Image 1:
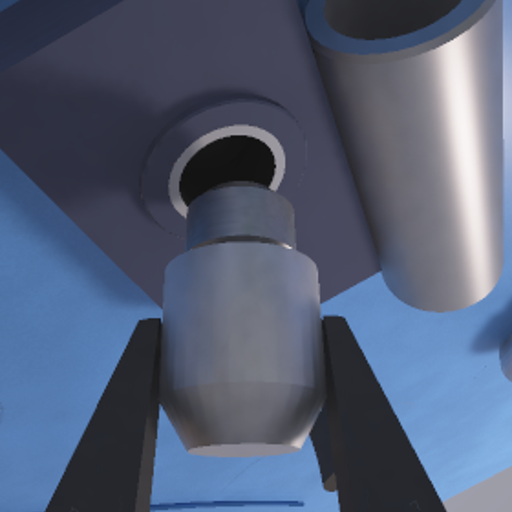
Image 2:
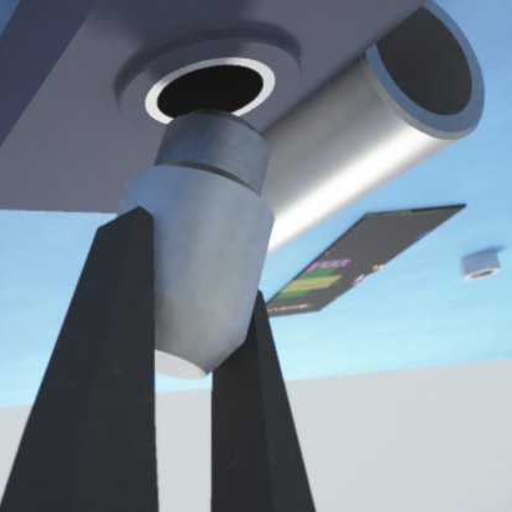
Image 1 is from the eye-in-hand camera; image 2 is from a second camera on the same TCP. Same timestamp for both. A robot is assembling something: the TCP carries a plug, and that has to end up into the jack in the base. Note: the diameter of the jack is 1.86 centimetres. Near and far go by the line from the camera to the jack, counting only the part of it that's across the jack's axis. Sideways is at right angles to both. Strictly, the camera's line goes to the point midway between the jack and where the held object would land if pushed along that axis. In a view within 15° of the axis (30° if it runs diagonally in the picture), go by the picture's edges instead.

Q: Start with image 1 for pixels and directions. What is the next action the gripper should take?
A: Swing the plug's rear end 23 degrees to the right and 11 degrees nearer to the camera, pivoting on its tip. Shift the plug 0.0010 m further from the camera. Then slide it straight in.
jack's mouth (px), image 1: (228, 178)
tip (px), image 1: (240, 201)
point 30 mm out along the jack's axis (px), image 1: (294, 300)
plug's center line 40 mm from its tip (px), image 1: (243, 445)
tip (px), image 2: (221, 131)
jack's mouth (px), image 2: (210, 94)
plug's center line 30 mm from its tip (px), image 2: (173, 296)
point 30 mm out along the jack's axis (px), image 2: (244, 260)
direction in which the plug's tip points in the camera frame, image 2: [0.26, -0.91, 0.32]
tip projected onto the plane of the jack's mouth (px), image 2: (213, 91)
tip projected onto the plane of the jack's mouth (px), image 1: (226, 174)
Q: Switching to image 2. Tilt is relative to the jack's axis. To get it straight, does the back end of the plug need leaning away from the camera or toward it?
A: Away from the camera
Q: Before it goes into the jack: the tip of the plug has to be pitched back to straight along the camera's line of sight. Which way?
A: Toward the lens
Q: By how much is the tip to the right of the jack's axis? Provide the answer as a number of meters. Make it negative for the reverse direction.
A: 0.0006
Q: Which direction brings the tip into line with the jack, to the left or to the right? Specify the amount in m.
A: left, 0.0006 m
